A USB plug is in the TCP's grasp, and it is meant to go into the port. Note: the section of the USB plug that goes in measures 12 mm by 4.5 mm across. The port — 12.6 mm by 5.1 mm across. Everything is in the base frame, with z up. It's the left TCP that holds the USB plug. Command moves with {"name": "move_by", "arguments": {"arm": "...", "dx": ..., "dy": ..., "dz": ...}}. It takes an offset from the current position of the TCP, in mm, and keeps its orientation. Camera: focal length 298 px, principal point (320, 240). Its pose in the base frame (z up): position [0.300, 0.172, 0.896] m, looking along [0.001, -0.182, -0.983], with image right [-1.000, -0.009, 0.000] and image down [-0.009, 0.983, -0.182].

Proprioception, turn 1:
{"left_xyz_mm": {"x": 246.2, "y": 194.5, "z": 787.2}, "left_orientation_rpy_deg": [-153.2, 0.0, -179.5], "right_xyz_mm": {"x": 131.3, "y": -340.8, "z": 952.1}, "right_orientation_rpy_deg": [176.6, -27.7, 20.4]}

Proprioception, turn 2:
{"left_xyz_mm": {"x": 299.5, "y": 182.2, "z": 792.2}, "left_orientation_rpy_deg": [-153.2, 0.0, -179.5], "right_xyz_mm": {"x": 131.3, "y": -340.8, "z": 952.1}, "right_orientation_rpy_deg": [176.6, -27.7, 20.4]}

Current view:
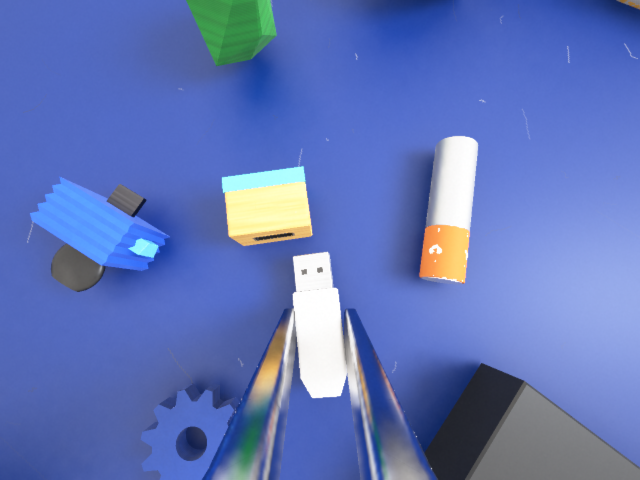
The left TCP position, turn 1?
{"x": 246.2, "y": 194.5, "z": 787.2}
